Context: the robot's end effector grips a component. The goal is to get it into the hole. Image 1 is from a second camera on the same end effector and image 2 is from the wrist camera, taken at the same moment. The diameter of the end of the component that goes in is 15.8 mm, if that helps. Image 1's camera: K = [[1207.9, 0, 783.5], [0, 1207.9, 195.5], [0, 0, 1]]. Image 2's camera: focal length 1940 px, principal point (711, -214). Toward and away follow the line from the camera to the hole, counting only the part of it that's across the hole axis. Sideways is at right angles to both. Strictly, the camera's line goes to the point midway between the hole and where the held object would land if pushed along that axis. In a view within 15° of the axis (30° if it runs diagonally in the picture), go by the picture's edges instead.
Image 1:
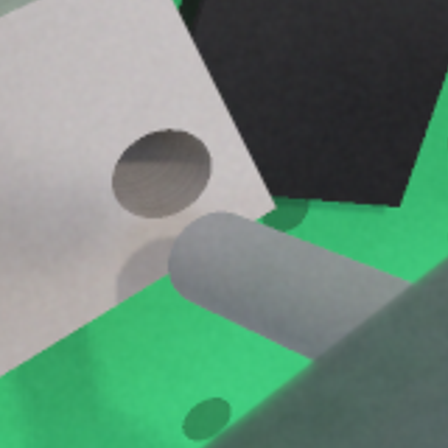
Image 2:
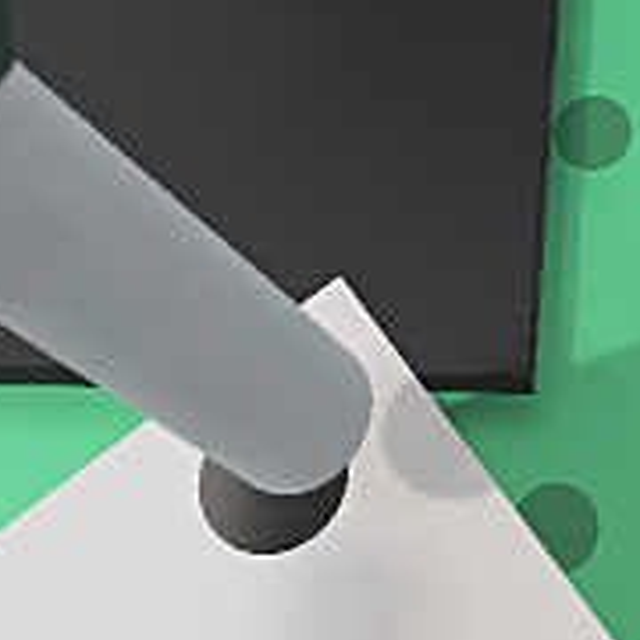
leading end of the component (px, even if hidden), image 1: (212, 257)
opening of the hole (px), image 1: (163, 174)
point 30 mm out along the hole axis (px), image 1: (249, 249)
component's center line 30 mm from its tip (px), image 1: (320, 304)
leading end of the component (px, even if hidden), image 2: (302, 417)
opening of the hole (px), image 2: (273, 475)
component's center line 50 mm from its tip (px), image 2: (70, 242)
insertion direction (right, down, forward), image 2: [0.00, 0.55, 0.84]
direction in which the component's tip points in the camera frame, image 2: [0.21, 0.55, 0.81]
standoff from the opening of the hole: 19 mm
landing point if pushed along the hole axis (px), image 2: (333, 465)
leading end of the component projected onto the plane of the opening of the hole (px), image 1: (159, 209)
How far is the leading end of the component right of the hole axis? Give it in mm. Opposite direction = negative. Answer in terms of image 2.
7
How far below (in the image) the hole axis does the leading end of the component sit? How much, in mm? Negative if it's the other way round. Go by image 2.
-1
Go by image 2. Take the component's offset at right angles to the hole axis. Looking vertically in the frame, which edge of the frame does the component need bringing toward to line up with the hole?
The bottom edge
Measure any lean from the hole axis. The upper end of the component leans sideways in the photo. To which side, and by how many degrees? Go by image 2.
Left, 12°
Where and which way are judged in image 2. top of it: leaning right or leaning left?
left
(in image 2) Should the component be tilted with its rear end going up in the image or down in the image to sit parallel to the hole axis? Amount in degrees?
down, 1°
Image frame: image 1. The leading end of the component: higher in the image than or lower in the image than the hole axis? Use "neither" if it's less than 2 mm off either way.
lower
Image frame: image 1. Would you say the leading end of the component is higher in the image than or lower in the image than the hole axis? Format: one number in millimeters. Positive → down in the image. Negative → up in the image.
5
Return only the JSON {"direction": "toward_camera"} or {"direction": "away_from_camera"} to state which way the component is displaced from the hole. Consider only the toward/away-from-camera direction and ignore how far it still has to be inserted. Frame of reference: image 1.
{"direction": "away_from_camera"}
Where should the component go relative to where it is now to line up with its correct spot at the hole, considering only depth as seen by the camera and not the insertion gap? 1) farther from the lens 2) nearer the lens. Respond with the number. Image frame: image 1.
2
